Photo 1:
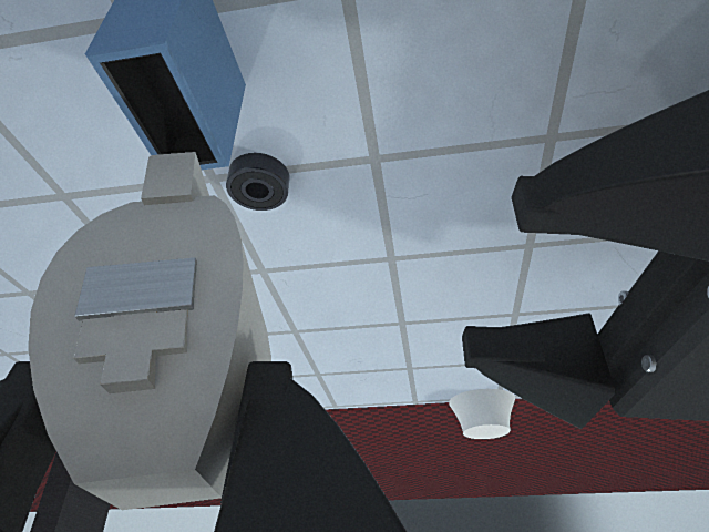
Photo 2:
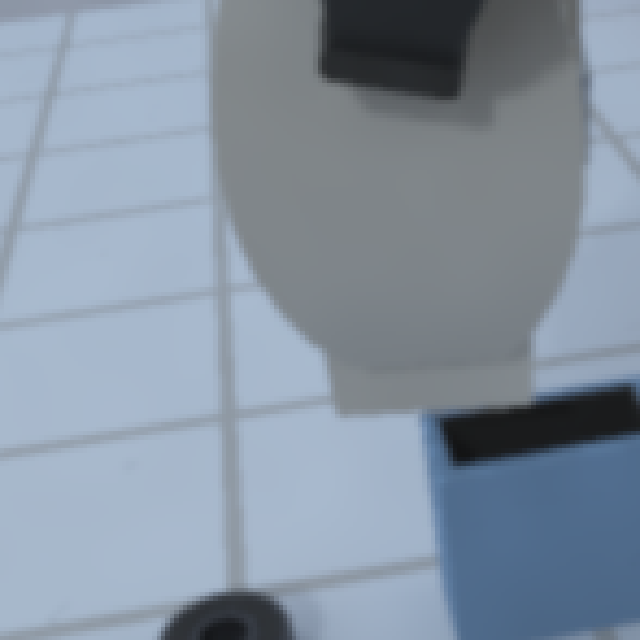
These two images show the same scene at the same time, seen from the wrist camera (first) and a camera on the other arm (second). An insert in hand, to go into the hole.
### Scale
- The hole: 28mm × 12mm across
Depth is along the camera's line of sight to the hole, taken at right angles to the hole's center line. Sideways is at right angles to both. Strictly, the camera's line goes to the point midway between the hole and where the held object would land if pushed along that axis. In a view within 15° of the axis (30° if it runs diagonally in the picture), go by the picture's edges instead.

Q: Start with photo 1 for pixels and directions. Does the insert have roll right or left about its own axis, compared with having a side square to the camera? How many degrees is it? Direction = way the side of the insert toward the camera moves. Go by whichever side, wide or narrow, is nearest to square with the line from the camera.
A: left, 19°
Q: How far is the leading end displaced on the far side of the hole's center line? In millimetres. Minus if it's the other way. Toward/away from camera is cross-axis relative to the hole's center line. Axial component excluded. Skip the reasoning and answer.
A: 11.5
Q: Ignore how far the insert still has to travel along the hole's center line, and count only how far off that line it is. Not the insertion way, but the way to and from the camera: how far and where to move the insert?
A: 11.5 mm closer to the camera
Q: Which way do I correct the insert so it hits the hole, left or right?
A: left
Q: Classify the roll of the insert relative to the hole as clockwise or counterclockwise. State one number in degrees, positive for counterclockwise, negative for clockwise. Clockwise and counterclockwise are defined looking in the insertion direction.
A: -10
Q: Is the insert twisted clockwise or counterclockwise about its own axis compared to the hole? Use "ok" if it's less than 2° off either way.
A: clockwise
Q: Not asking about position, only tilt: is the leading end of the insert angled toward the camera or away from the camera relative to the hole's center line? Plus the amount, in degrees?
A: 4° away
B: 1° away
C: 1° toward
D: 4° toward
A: A
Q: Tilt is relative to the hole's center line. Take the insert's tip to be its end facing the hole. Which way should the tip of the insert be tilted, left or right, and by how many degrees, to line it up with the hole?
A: Right, 5 degrees
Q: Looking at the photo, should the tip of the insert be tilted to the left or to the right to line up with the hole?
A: To the right.
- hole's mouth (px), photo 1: (164, 117)
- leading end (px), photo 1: (188, 194)
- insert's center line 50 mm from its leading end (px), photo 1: (165, 398)
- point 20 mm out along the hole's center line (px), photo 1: (142, 182)
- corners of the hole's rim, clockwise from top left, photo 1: (103, 64), (159, 55), (214, 161), (168, 167)
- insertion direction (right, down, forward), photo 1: [0.00, -0.81, 0.58]
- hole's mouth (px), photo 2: (545, 423)
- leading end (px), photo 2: (434, 388)
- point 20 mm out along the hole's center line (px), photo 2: (540, 291)
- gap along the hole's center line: 9.1 mm
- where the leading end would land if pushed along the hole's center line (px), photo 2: (441, 445)
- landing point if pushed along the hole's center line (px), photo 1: (195, 166)
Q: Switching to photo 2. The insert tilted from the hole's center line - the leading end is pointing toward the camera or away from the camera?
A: away
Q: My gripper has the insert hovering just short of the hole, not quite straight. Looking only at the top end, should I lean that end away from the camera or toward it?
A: Away from the camera.
